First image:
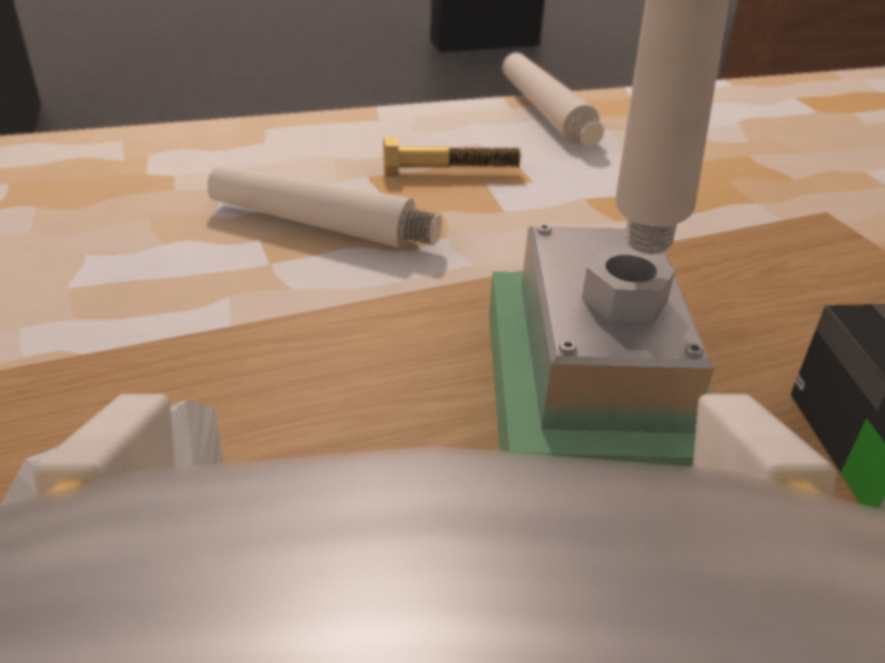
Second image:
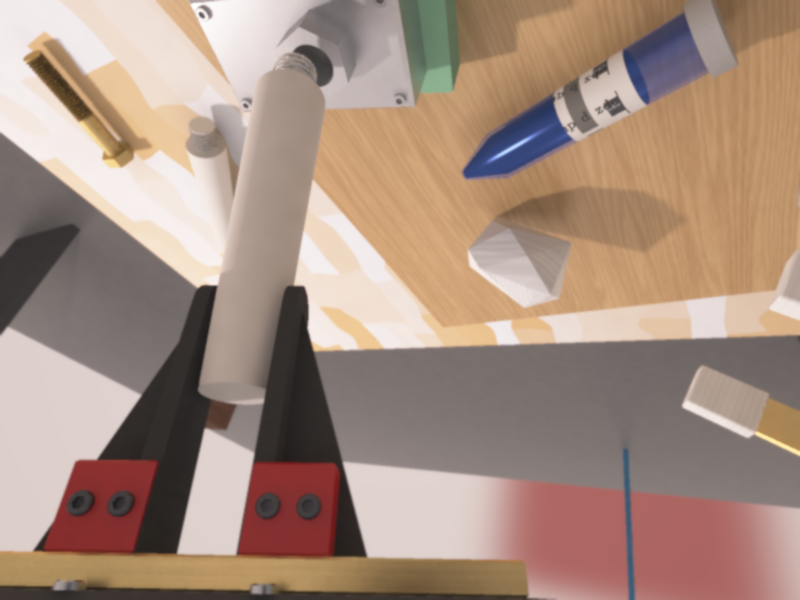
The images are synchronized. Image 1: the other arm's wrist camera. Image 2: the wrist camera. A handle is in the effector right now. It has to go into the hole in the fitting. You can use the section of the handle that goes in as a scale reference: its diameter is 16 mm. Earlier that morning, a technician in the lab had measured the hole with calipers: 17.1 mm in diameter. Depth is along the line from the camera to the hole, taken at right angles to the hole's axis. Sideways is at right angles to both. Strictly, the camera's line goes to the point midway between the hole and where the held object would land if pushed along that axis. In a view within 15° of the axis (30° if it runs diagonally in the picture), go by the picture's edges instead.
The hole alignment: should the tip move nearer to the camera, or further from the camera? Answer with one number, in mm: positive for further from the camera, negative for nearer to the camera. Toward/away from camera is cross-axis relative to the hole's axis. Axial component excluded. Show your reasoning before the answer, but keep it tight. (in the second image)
The second image: tip at [295, 71], hole at [312, 66]
The first image: tip at [648, 239], hole at [631, 268]
Let g be the gap along the axis, d the offset away from the second image's camera, and s the offset to the right in the second image
s ≈ -4.2 mm
In the second image it looks 4.7 mm out along the axis: 0.61 g + 0.79 d + 0.01 s = 4.7
In the first image it looks 3.7 mm across the axis (right is positive): -0.88 d - 0.47 s = 3.7
Solving: g = 10.3 mm, d = -2.0 mm
So: +2.0

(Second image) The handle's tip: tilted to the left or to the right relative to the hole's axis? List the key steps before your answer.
Tip at [295, 71]
50 mm back along its center line: [277, 173]
If it were straight, that would be at [243, 163]
The difference has a component of 34.2 px to the right
At about 3.43 px/mm, that's 34.2 / 3.43 = 10.0 mm
Its tail end leans asin(10.0 / 50) = 12° that way, so its tip points to the left
So: left

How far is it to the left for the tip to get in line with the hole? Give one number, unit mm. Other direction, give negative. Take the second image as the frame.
-4.2
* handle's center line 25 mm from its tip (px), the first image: [658, 177]
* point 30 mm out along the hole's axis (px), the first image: [648, 186]
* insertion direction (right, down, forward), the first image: [-0.03, 0.79, 0.61]
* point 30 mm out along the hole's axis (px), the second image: [286, 114]
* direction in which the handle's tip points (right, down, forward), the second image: [0.01, -0.88, 0.48]
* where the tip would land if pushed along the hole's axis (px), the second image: [304, 55]
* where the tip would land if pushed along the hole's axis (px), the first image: [643, 266]

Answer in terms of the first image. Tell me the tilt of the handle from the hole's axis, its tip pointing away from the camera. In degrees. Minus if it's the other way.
+12
